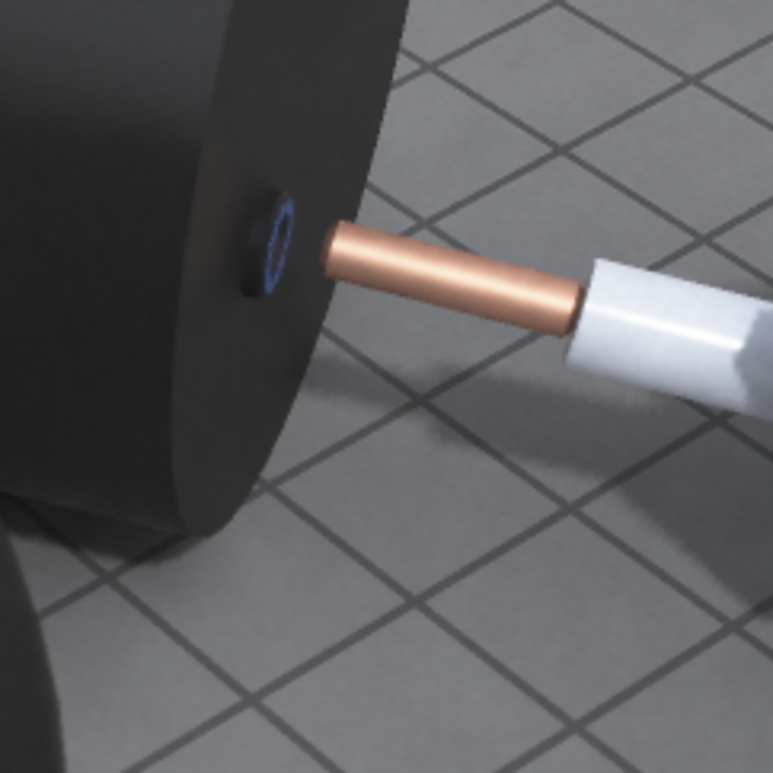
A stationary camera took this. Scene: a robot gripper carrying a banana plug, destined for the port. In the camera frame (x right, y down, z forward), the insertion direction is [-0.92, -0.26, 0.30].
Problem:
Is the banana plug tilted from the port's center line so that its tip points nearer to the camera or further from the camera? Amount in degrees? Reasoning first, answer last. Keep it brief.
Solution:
If it were straight, the banana plug would be seen about 81° from end-on
It's seen about 89° from end-on
Its rear end leans 89 - 81 = 8° further from the camera, so its tip points nearer to the camera
Answer: nearer, 8°
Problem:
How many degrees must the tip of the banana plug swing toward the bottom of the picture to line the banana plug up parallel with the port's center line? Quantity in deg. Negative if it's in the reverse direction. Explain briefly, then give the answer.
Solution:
Tip at (323, 246)
30 mm back along its center line: (753, 357)
If it were straight, that would be at (762, 336)
The difference has a component of 21.9 px toward the bottom of the picture
At about 15.2 px/mm, that's 21.9 / 15.2 = 1.4 mm
Its rear end leans asin(1.4 / 30) = 3° that way, so its tip points toward the top of the picture
Answer: 3
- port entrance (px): (278, 246)
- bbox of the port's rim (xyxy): [268, 212, 288, 280]
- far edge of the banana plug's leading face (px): (324, 246)
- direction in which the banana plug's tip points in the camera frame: [-0.95, -0.28, 0.16]
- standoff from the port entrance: 2.6 mm
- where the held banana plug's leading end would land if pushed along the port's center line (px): (287, 238)
